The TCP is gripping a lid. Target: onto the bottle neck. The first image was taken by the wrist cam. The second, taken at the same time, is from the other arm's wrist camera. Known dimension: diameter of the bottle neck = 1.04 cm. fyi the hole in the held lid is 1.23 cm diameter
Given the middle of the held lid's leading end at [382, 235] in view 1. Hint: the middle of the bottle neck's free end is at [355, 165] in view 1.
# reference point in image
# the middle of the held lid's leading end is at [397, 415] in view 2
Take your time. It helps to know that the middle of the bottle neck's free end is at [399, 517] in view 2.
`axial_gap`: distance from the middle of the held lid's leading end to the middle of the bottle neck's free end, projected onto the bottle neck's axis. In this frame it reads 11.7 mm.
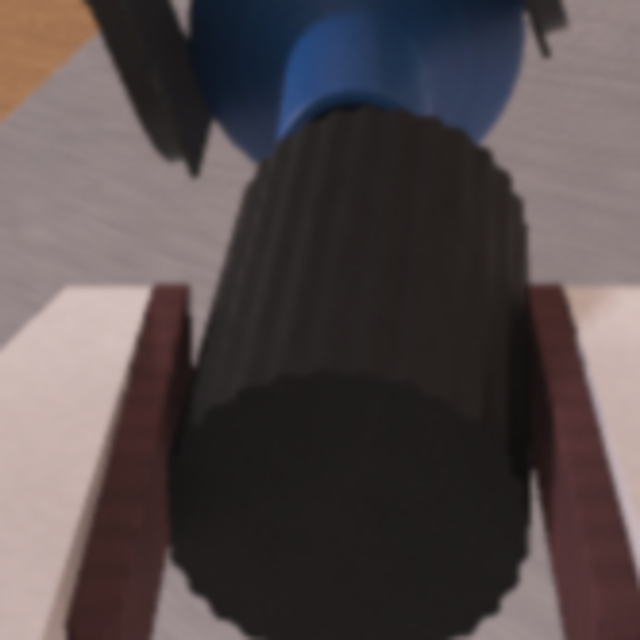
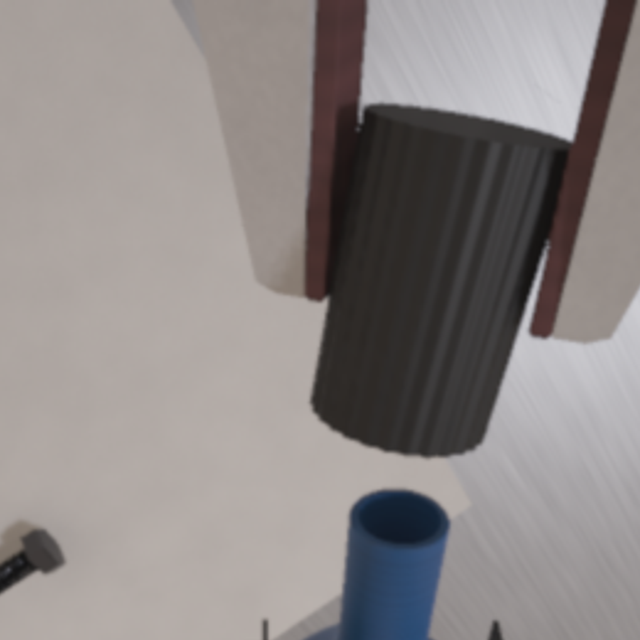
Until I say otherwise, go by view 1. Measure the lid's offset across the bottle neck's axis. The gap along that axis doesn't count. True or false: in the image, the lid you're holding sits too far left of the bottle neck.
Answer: False

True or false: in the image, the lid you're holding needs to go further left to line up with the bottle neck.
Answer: True

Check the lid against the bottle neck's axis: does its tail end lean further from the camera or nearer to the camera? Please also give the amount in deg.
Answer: further, 10 degrees

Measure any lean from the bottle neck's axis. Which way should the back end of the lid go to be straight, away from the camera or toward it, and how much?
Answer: Toward the camera, 10 degrees.

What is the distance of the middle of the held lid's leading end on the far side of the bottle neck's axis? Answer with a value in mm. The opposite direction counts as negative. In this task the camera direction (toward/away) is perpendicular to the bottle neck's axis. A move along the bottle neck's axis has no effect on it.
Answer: 0

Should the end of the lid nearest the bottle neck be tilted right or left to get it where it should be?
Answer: left

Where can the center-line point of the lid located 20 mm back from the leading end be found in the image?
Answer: [351, 464]

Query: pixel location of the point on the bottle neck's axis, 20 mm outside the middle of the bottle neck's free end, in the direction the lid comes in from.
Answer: [355, 296]

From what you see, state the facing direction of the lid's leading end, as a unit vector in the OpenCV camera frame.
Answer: [0.08, -0.40, 0.91]

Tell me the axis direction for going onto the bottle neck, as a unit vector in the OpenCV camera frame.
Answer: [0.00, -0.24, 0.97]

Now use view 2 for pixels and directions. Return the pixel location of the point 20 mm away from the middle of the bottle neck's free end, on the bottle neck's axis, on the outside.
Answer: [425, 334]

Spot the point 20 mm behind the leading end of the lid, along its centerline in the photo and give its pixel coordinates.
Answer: [455, 182]

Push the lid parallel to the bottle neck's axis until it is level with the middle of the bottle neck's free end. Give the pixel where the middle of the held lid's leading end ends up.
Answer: [384, 514]

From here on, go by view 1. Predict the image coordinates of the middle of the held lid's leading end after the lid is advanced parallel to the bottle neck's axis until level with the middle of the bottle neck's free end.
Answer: [380, 165]

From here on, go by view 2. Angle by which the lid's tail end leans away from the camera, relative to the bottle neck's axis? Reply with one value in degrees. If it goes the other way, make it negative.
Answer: 9

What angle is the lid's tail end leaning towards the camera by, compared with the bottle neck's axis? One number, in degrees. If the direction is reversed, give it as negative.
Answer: -9
